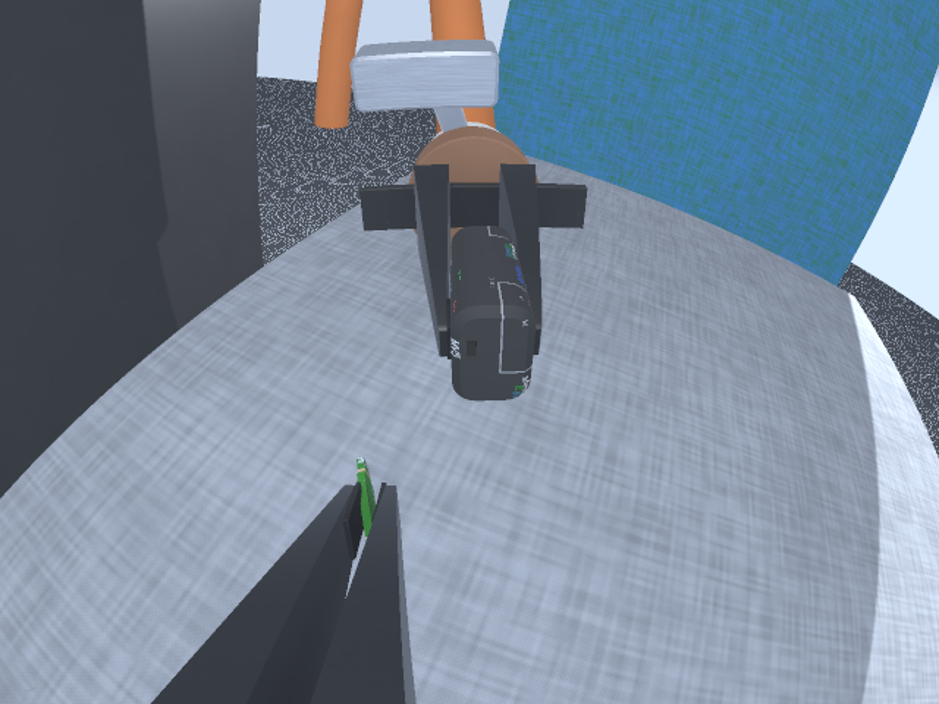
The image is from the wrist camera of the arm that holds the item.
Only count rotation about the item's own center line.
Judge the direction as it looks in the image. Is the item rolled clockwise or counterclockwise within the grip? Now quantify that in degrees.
10° counterclockwise
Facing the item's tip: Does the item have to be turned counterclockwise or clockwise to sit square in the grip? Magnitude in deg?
10° counterclockwise
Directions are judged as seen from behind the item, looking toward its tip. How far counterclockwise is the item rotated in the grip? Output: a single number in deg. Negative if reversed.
+10
